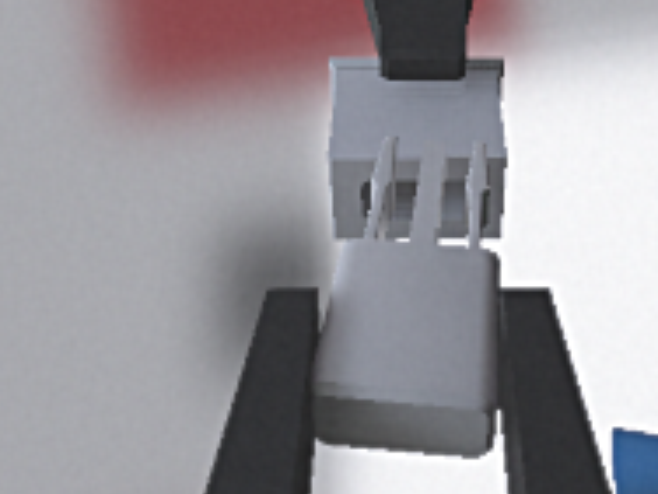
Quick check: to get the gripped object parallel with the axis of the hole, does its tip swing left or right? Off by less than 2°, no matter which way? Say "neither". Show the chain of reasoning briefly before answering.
Tip at [435, 158]
30 mm back along its center line: [415, 310]
If it were straight, that would be at [440, 319]
The difference has a component of 24.9 px left
At about 7.87 px/mm, that's 24.9 / 7.87 = 3.2 mm
Its rear end leans asin(3.2 / 30) = 6° that way, so its tip points right
Answer: left
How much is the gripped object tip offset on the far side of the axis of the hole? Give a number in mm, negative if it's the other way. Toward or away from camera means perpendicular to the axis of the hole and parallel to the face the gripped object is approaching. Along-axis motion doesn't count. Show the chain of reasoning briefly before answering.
Tip at [435, 158], hole at [417, 200]
Gap along the axis ≈ 4.2 mm
Pushed straight in, it lands at [434, 140]
Its miss has a component of 59.9 px to the near side
Scale that way ≈ 4.58 px/mm
Offset = 59.9 / 4.58 = 13.1 mm
Answer: -13.1
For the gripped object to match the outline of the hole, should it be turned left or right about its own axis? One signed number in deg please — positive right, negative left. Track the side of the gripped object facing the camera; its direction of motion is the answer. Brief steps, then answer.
Across its tip, its midline runs from [385, 154] to [484, 161]
Matched to the hole, that would run from [385, 154] to [484, 161]
So it's rolled about 0°
Answer: 0
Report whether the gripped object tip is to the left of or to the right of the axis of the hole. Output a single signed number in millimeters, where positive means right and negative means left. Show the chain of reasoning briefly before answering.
Tip at [435, 158], hole at [417, 200]
Gap along the axis ≈ 4.2 mm
Pushed straight in, it lands at [434, 140]
Its miss has a component of 18.3 px right
Scale that way ≈ 6.1 px/mm
Offset = 18.3 / 6.1 = 3.0 mm
Answer: 3.0
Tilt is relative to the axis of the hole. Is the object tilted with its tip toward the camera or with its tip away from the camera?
It's tilted 3° with its tip away from the camera.
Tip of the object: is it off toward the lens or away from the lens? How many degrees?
Away from the lens, 3°
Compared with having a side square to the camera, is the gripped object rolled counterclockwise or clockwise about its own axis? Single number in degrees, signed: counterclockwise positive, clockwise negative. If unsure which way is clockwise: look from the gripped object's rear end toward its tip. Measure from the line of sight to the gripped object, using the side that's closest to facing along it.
5
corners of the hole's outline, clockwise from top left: [360, 180], [474, 180], [472, 219], [362, 220]
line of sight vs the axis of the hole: 45°
